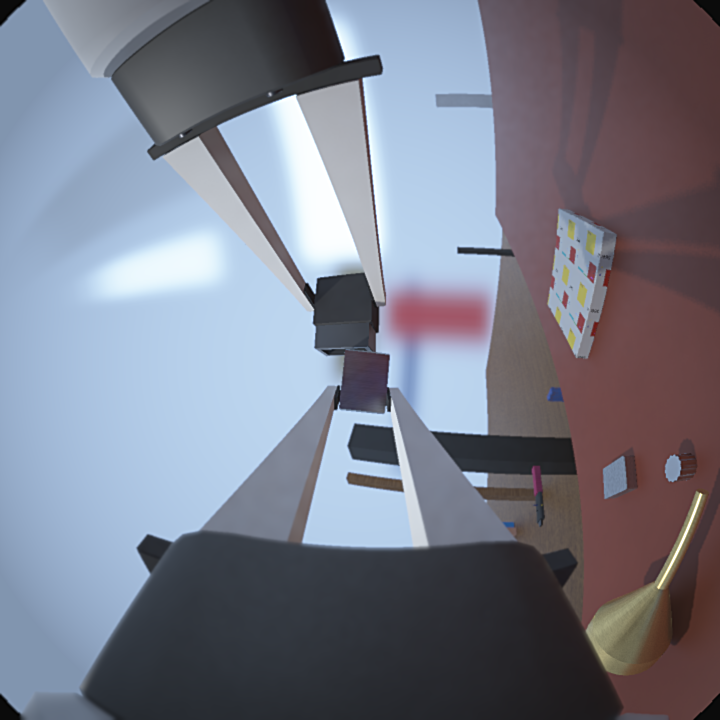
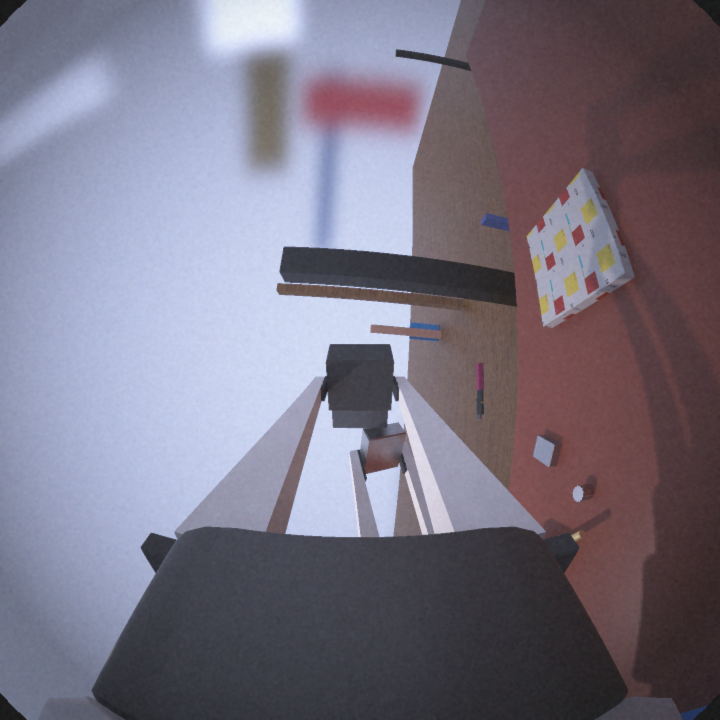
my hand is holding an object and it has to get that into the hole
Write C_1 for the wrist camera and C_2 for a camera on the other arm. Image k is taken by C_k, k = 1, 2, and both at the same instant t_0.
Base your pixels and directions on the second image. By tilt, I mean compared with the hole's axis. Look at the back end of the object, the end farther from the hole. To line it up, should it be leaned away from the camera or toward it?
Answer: Toward it

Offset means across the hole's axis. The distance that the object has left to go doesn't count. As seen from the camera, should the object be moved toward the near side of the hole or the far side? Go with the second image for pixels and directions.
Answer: far

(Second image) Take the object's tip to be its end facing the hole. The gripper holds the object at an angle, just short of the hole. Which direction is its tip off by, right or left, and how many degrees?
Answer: Right, 5 degrees

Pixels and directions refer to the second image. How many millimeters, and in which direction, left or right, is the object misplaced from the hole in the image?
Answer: 15.0 mm, right

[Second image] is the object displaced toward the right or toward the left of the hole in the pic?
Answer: toward the right

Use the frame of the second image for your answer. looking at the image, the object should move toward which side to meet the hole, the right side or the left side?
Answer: the left side
